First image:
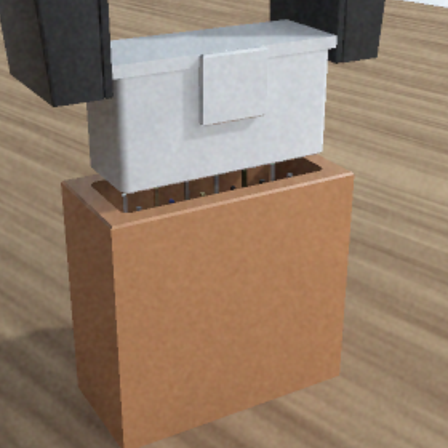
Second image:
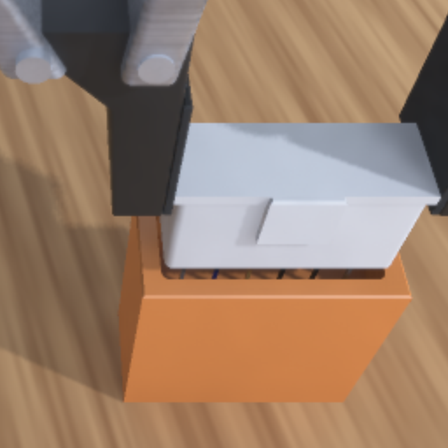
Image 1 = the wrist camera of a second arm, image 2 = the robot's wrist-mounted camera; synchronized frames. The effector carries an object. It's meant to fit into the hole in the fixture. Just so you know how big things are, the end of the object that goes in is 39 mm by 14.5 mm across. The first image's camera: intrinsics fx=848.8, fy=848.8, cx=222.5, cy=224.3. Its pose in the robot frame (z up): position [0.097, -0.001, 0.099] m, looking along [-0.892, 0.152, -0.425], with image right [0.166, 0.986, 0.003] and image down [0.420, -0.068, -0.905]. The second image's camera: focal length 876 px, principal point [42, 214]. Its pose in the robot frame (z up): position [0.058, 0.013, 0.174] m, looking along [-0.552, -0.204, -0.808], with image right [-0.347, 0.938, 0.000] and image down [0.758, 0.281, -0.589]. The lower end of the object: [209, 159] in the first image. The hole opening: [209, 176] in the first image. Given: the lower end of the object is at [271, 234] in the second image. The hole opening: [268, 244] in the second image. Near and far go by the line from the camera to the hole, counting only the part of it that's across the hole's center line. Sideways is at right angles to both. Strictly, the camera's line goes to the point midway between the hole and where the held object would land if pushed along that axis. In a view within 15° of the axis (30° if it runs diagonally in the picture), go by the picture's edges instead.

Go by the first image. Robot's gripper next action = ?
It's lined up and straight, so guide it straight in.
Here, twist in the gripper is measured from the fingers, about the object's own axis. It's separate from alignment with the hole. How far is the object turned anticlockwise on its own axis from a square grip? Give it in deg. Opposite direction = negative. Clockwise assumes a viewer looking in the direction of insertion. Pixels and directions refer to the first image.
0.0
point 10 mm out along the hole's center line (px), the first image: [209, 121]
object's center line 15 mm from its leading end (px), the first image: [209, 74]
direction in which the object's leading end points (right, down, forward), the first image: [0.00, 0.90, 0.43]
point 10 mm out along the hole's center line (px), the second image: [280, 211]
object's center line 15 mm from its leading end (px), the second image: [291, 181]
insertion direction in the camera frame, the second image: [0.00, 0.59, 0.81]
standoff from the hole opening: 3.1 mm
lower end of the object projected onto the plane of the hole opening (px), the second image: [268, 244]
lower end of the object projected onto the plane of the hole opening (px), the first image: [209, 176]
